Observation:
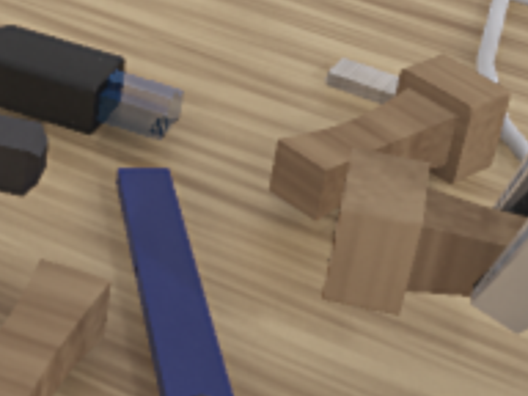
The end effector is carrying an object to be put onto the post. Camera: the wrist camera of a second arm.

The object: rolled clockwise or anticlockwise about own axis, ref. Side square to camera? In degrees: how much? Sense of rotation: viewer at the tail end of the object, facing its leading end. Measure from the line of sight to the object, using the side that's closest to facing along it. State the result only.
33 deg anticlockwise

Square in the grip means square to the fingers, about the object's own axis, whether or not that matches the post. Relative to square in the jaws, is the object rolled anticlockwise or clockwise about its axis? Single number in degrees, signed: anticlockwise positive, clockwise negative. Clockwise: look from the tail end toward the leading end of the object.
0

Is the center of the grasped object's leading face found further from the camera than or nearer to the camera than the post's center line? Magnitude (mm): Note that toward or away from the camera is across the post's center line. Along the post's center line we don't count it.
Can't tell exactly from this view: somewhere between 7.0 mm nearer and 4.0 mm further. I'd look again from closer, or from another side.

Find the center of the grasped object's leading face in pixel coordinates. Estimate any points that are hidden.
(337, 222)

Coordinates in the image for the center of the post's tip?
(43, 162)

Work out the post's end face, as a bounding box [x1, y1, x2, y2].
[37, 140, 48, 183]

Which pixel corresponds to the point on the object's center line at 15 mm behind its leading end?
(427, 241)

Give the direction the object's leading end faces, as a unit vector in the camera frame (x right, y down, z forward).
[-0.96, -0.20, 0.20]

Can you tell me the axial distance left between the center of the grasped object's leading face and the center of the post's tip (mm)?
51.3

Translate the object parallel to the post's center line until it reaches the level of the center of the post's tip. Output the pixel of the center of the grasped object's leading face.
(43, 162)

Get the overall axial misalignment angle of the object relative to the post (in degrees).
0

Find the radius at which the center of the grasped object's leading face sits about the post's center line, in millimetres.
0.0
